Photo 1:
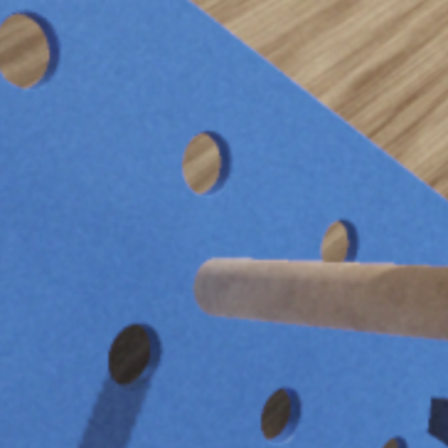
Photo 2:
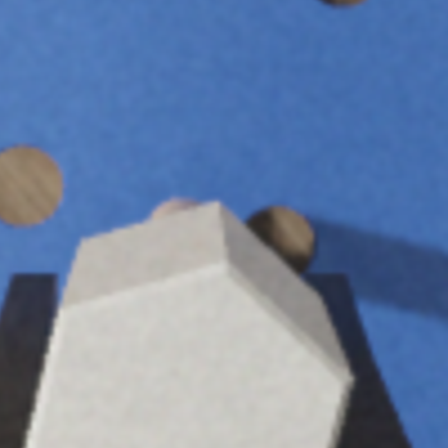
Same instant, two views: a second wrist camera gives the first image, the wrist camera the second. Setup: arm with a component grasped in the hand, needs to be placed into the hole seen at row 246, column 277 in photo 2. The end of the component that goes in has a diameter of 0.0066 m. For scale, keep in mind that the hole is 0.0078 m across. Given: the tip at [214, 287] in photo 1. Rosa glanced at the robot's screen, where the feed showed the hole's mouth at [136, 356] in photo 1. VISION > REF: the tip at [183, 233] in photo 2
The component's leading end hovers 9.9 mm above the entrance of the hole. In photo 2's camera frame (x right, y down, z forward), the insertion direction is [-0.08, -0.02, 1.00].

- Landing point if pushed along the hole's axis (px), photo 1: [160, 276]
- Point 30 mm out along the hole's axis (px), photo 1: [317, 409]
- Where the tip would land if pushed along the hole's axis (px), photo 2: [174, 231]
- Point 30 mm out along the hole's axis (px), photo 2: [325, 257]
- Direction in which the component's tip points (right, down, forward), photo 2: [0.00, -0.14, 0.99]

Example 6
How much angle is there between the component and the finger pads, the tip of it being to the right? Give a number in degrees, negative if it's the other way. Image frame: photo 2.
0
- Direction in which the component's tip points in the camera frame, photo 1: [-0.65, -0.05, 0.76]

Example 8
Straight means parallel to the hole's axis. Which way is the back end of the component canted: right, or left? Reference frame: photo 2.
It's canted left.
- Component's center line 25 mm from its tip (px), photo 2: [183, 281]

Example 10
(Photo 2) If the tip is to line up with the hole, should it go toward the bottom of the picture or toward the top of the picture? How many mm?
1.5 mm down

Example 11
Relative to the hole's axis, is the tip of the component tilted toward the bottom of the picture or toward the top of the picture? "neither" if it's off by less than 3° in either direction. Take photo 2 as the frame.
Up

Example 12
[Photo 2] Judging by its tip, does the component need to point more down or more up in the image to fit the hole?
down
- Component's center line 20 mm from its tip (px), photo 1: [329, 295]

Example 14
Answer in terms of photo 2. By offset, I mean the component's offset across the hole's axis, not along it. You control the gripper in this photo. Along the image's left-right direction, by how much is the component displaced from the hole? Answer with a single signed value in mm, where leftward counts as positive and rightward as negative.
+9.9 mm

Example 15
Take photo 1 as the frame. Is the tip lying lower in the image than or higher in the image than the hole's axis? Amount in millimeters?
10.0 mm higher

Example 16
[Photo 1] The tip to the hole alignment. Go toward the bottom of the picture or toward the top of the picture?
Down
